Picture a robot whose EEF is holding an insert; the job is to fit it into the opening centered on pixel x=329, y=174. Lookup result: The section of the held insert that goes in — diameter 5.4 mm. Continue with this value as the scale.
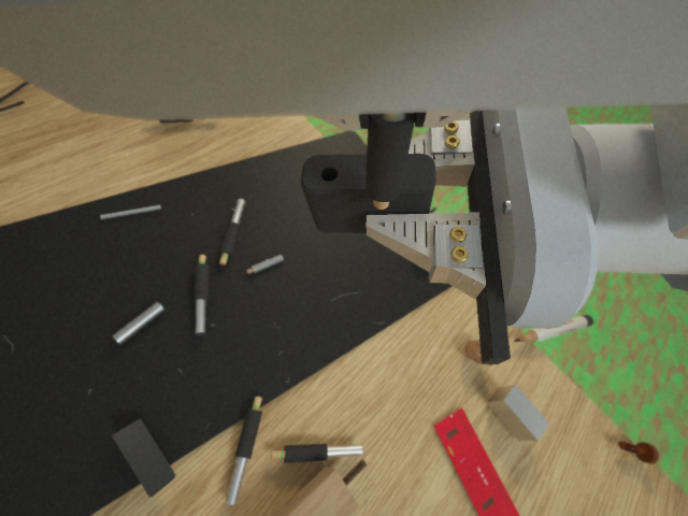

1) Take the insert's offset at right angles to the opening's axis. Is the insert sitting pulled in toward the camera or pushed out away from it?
Pulled in toward the camera, 17.6 mm.

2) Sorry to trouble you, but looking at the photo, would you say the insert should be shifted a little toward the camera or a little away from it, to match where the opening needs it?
away

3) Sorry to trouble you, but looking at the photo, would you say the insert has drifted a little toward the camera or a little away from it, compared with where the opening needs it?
toward

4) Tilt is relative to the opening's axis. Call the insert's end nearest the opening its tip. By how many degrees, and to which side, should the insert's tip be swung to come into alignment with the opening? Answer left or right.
4 degrees, right

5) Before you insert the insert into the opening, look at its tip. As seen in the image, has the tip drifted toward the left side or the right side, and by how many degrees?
The left side, 4 degrees

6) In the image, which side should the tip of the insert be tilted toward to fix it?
Right

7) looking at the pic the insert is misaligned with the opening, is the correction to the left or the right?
to the left
